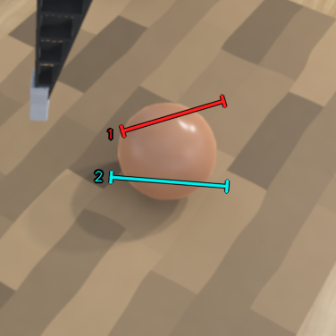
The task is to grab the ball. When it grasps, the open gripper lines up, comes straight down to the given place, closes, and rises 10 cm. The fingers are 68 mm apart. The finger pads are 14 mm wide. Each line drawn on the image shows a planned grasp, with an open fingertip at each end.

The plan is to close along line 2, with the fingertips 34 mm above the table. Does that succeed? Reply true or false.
false
